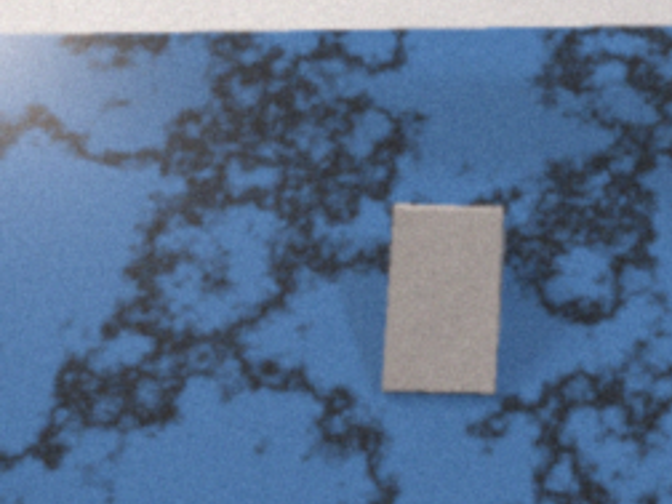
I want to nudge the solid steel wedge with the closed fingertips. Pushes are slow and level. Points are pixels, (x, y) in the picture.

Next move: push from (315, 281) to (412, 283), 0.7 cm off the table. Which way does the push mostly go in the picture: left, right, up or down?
right

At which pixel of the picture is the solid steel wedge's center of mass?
(446, 282)

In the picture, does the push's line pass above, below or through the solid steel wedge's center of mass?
Through it

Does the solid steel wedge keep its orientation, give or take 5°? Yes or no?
Yes
